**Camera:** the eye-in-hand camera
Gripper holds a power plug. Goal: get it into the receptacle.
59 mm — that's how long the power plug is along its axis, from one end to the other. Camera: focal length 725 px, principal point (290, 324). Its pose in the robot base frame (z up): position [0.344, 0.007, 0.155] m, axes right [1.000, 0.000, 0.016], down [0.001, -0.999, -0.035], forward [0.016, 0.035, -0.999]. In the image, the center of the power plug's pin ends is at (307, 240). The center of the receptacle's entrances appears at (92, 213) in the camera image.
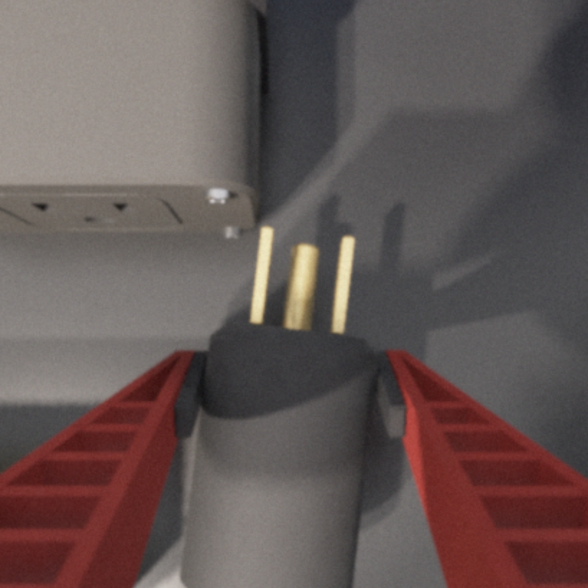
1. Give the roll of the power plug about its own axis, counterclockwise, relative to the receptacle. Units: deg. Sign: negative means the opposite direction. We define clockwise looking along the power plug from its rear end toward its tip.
1
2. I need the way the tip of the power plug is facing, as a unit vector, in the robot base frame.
[0.12, 0.99, -0.02]
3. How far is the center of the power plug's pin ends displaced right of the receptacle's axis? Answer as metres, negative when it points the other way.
0.0356
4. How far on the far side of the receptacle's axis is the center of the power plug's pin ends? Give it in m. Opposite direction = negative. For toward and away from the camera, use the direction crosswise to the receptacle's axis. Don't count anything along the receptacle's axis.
-0.0053
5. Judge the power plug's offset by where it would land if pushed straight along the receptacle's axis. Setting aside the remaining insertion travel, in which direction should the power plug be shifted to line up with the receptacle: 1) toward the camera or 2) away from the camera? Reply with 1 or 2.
2
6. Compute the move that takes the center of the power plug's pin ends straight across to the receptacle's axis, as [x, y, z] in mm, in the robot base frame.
[-36.0, 0.0, -1.4]
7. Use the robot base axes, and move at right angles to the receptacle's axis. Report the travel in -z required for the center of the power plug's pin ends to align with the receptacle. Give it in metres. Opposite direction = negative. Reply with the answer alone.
0.0014
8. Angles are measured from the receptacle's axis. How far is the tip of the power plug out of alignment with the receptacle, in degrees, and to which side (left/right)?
7 degrees, right
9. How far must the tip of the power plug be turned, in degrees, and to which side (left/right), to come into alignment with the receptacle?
7 degrees, left
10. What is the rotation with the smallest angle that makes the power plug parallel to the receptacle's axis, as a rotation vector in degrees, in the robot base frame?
[1, 0, 7]
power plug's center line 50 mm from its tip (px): (270, 542)
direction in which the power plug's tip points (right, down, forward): [0.12, -0.99, 0.05]
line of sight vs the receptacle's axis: 80°
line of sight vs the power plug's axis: 80°
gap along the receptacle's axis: 0.0046 m
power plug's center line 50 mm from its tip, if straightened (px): (307, 543)
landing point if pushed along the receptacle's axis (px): (307, 212)
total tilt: 7°
